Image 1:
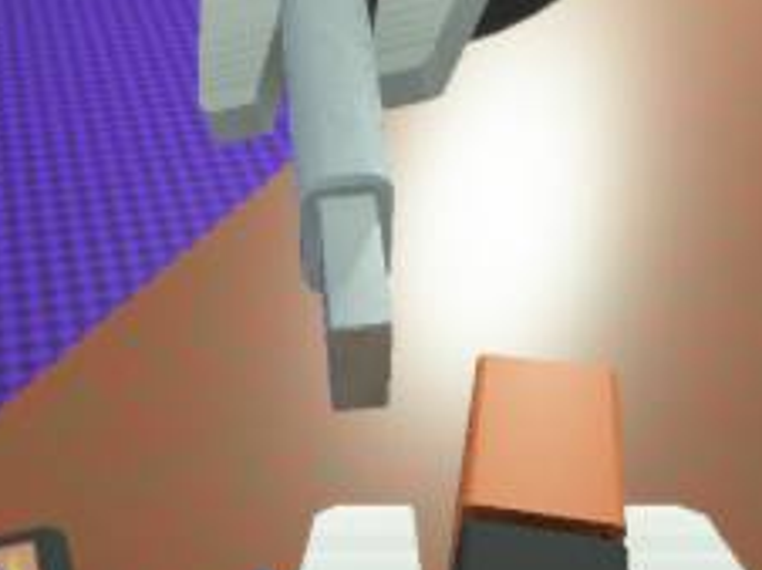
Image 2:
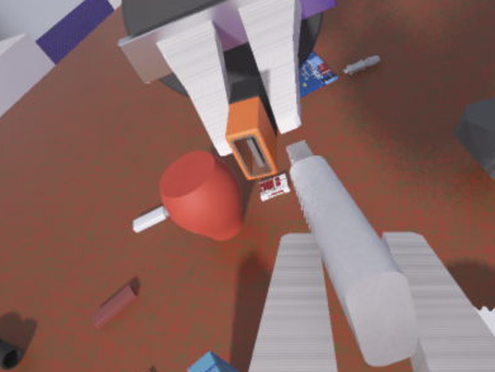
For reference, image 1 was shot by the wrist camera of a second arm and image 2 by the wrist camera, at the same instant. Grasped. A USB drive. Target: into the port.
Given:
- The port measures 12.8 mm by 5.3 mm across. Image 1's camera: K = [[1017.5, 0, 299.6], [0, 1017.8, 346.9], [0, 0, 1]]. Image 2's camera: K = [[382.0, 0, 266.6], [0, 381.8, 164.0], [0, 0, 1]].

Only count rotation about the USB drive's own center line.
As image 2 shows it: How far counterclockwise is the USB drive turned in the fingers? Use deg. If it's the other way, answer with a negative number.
+18
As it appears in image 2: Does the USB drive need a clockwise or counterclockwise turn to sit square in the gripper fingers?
Clockwise
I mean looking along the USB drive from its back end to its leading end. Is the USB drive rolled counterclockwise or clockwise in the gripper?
Counterclockwise
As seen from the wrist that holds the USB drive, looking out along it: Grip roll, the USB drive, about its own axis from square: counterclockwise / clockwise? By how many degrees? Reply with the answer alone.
Counterclockwise, 18°
